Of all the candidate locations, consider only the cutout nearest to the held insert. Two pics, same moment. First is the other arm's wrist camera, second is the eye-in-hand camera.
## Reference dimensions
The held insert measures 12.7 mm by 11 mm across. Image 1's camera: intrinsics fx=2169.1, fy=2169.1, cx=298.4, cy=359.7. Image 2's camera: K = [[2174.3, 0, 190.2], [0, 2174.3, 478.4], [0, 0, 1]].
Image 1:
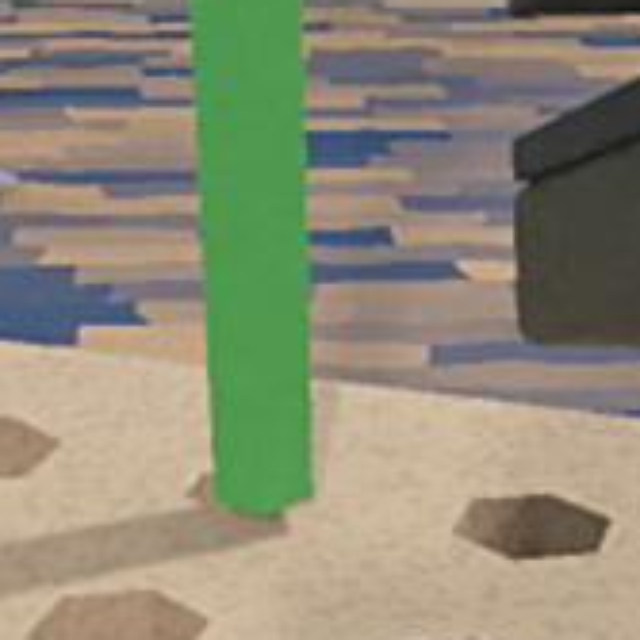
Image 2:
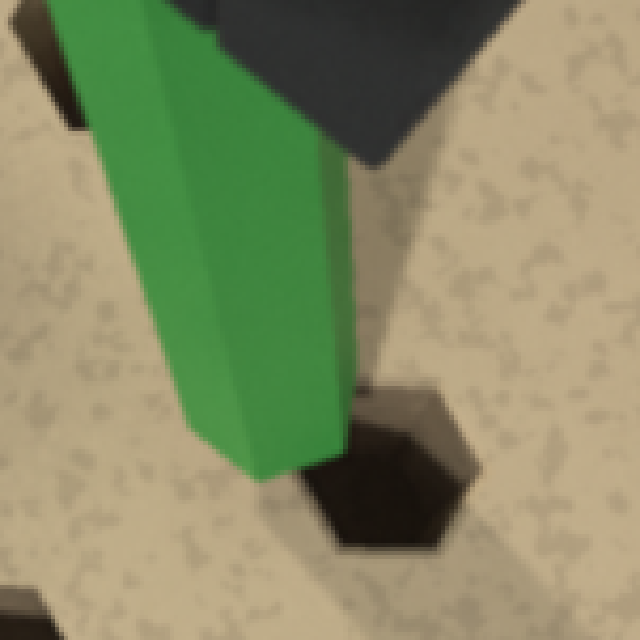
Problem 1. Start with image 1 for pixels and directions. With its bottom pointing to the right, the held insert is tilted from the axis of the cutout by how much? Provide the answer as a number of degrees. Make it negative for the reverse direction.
+2
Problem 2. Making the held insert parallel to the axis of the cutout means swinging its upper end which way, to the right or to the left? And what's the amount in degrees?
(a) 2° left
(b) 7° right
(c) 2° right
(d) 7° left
c
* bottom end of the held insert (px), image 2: [273, 398]
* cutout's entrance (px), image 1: [239, 485]
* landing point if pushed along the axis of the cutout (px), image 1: [262, 518]
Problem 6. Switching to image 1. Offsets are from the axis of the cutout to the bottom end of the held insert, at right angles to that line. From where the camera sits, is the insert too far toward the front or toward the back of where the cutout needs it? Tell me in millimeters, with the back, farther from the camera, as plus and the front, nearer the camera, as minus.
-9 mm
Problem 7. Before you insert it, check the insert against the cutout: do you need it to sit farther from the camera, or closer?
Farther
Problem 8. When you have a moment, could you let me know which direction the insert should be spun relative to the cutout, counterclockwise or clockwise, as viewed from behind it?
Clockwise
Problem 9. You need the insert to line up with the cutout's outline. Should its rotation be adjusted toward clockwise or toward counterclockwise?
It should be adjusted toward clockwise.
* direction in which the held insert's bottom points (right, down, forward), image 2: [0.09, 0.25, 0.96]
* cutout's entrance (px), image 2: [389, 465]
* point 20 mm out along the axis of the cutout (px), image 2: [417, 422]
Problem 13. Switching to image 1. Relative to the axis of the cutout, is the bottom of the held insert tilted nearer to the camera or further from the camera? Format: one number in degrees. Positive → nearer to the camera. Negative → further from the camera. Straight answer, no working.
-9
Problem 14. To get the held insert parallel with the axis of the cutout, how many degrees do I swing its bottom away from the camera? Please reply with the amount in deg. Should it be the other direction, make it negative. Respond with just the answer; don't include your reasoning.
-9
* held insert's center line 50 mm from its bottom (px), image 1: [247, 68]
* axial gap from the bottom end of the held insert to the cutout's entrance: 4 mm
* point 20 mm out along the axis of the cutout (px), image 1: [240, 324]
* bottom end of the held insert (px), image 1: [262, 487]
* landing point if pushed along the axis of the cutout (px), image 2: [271, 407]
